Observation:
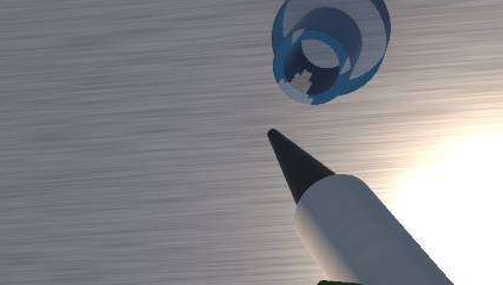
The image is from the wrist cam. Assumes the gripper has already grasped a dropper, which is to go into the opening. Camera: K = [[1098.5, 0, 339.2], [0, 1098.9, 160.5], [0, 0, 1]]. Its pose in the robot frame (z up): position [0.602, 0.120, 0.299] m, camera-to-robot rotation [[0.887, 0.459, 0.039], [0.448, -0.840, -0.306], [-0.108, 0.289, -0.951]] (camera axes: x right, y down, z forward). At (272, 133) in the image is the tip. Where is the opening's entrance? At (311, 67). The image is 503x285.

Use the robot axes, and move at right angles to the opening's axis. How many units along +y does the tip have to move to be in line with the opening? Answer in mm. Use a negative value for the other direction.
-1
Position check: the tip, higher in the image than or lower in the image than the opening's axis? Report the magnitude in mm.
0 mm
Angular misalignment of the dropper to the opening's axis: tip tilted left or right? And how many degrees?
Left, 28 degrees
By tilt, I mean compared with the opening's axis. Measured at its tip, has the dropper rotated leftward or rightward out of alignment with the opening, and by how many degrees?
Leftward, 28°
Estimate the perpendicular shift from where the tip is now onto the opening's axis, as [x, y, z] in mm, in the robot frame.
[-0.6, -0.5, 0.0]
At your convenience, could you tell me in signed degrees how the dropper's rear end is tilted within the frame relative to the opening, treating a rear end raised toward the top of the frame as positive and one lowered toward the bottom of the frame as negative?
-10°
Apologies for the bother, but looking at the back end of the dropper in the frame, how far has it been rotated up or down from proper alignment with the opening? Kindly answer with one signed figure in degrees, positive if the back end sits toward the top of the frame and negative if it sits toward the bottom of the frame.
-10°
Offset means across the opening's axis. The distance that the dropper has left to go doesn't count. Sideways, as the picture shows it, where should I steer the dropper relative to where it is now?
Further left
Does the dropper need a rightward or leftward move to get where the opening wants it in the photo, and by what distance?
Leftward, 1 mm
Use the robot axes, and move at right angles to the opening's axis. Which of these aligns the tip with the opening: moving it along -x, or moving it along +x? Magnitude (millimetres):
-x, 1 mm
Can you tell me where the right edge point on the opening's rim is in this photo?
(339, 67)
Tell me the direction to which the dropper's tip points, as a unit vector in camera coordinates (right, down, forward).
[-0.37, -0.43, 0.83]
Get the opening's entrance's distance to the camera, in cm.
25.4 cm
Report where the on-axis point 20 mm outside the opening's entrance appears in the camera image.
(298, 86)
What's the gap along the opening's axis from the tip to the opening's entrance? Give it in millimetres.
Hard to tell when looking along the axis: probably 36 to 63 mm. A look from the side would help.
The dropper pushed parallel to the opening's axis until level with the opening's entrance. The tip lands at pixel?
(314, 66)
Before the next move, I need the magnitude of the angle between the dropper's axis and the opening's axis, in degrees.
30 degrees
